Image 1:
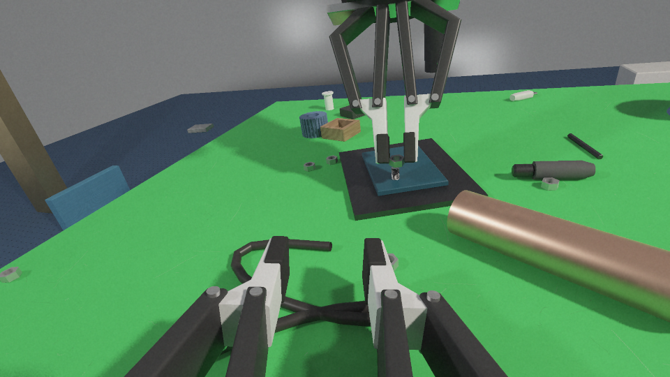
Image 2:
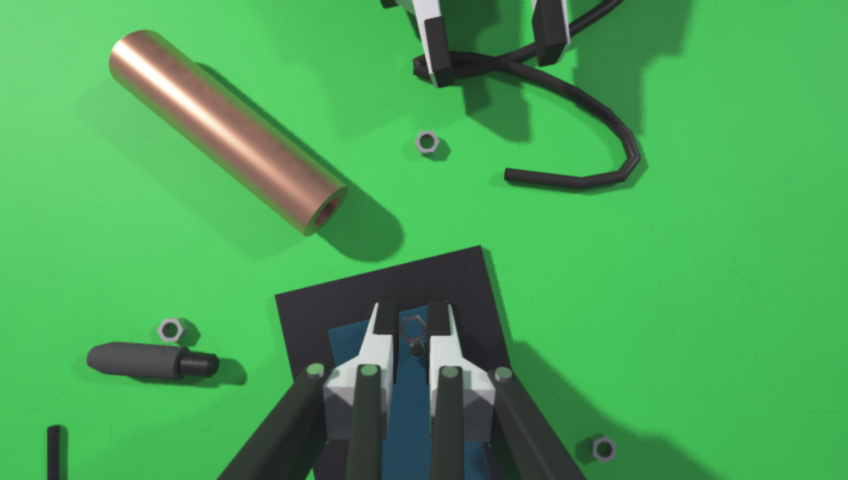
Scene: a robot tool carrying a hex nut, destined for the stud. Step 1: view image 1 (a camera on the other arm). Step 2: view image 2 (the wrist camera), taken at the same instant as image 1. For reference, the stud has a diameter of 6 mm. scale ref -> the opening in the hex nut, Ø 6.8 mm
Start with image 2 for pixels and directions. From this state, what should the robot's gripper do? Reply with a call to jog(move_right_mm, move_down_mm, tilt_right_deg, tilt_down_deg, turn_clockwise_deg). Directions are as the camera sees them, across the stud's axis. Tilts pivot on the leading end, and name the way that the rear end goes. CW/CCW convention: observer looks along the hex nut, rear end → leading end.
jog(1.7, 9.5, 0, 6, 0)

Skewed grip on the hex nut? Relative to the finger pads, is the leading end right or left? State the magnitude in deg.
0.0 degrees
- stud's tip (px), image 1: [395, 167]
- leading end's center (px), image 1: [397, 164]
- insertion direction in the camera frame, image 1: [0.13, 0.87, 0.47]
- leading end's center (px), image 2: [412, 328]
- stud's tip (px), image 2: [417, 350]
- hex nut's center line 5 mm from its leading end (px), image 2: [412, 329]
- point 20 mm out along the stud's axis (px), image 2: [417, 361]
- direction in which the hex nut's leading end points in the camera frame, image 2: [-0.01, 0.17, 0.99]
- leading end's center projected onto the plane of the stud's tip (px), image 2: [413, 326]
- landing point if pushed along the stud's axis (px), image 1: [397, 172]
